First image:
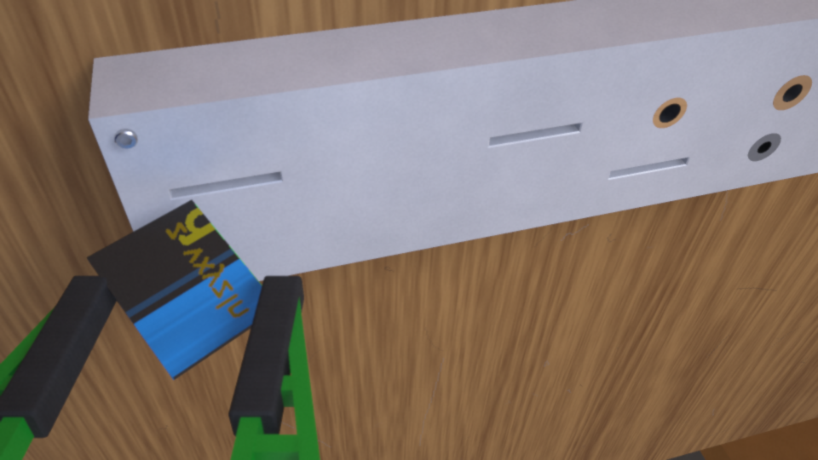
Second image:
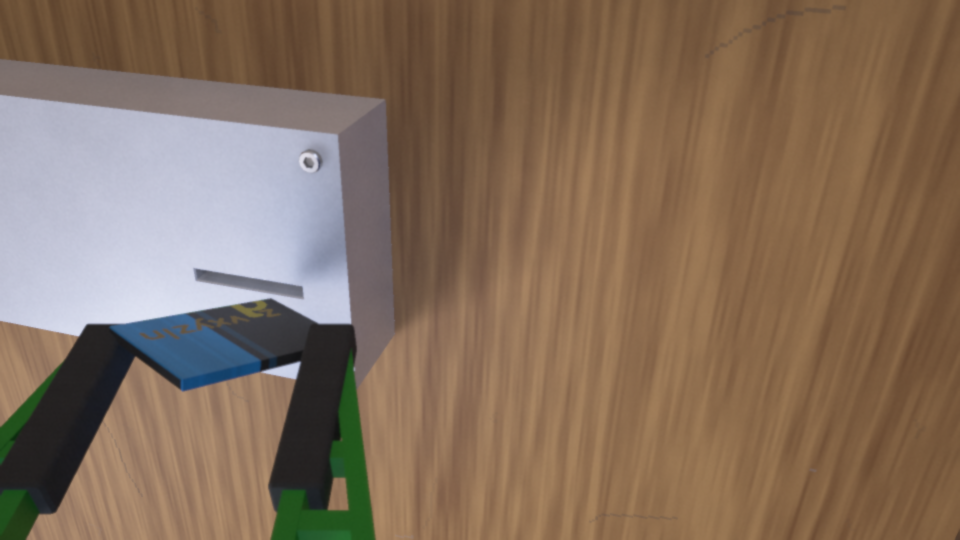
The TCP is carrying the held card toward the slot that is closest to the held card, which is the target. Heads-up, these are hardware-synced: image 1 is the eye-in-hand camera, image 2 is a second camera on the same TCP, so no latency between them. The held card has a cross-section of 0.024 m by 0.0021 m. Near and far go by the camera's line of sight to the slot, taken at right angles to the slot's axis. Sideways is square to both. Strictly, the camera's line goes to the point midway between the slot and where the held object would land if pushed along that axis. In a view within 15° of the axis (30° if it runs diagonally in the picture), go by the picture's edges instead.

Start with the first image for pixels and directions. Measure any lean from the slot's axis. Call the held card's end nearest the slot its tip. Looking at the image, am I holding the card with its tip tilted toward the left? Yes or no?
Yes
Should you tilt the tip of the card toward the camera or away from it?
away
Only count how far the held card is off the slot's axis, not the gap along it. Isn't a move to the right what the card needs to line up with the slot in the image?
Yes
